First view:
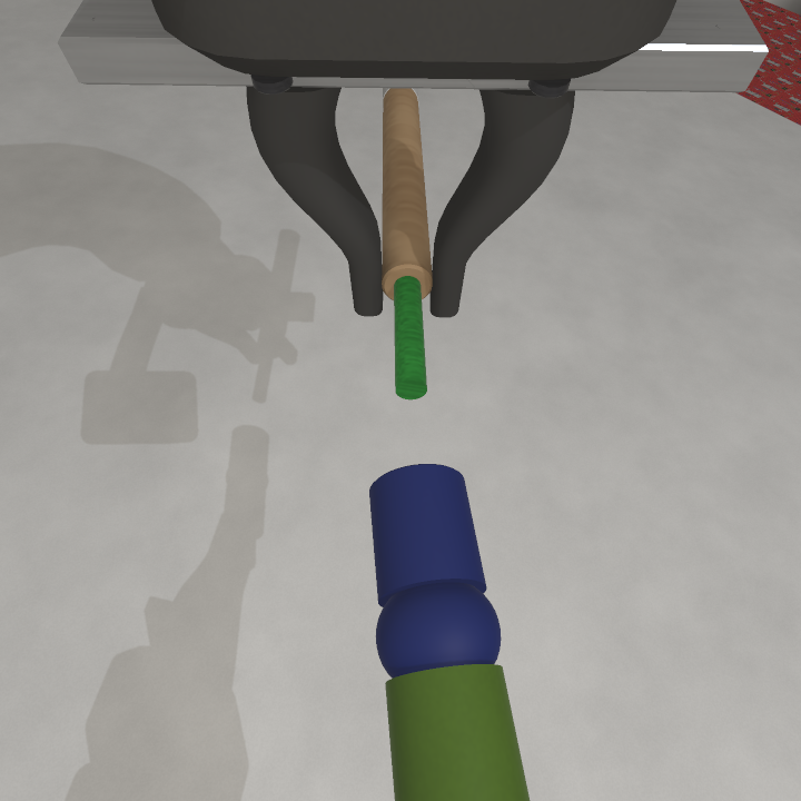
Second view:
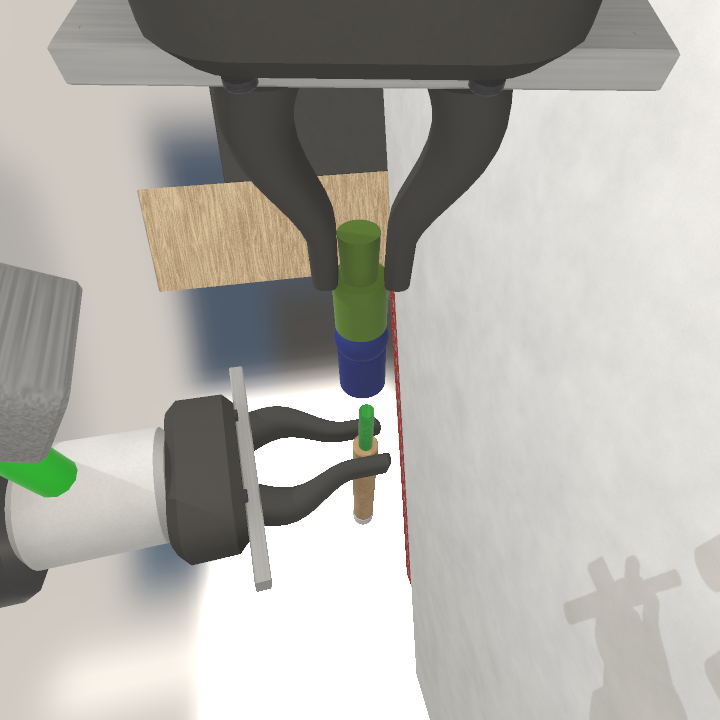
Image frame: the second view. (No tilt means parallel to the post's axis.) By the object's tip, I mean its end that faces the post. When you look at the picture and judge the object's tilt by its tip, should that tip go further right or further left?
The tip should go further left.
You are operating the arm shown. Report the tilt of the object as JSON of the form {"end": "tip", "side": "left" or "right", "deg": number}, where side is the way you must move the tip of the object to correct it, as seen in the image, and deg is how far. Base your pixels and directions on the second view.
{"end": "tip", "side": "left", "deg": 2}
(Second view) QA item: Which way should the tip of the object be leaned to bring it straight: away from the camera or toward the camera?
The tip should be leaned 5° away from the camera.
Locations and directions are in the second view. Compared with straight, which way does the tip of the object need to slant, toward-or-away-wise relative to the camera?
Away from the camera
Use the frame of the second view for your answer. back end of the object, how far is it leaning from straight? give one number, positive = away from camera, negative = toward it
+5°
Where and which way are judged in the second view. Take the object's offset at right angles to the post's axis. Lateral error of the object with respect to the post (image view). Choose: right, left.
Left
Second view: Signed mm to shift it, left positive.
-2 mm
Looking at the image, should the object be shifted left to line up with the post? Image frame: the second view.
No
